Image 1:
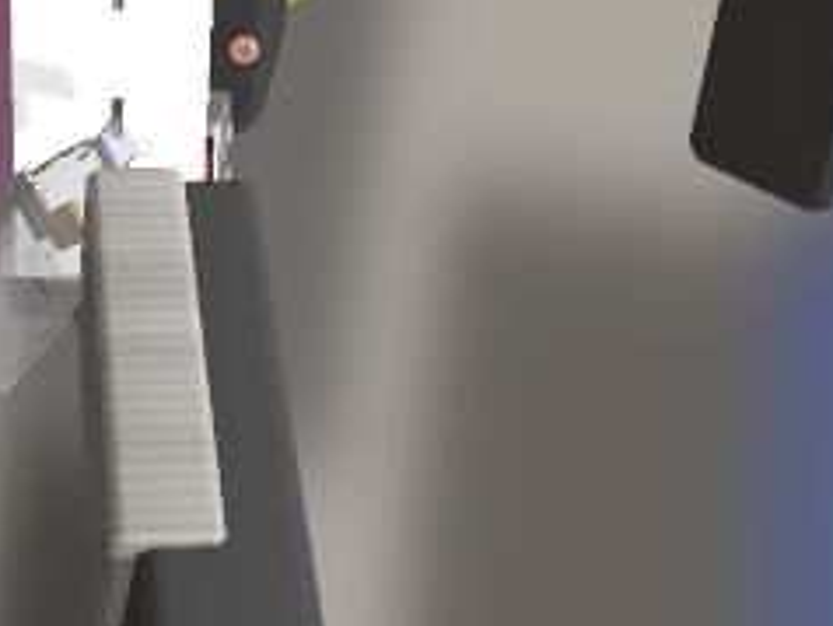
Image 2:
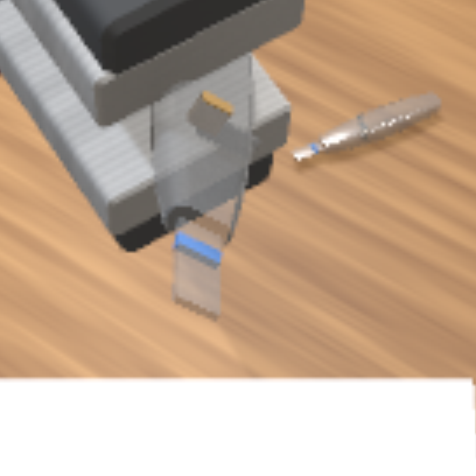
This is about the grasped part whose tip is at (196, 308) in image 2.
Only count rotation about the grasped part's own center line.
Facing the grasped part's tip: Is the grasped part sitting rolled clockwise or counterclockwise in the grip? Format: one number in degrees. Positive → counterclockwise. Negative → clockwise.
-30
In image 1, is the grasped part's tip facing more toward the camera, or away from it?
Away
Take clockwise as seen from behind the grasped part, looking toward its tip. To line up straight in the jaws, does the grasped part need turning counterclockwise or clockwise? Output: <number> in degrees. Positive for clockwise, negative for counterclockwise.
30
